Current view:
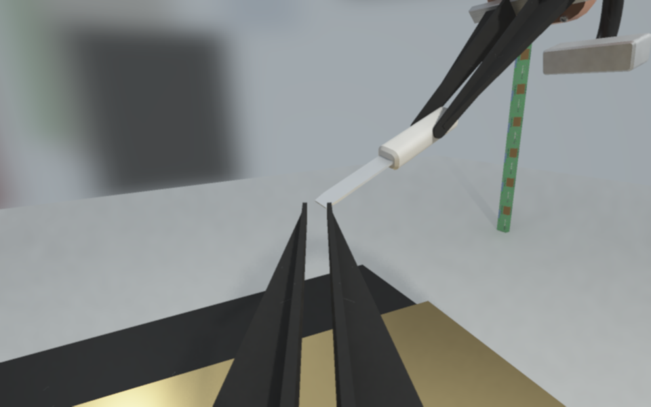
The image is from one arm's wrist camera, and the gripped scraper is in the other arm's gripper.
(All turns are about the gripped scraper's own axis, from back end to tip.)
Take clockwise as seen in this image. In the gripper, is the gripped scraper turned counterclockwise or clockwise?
Clockwise
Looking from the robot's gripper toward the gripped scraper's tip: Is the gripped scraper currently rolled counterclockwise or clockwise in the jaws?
Counterclockwise
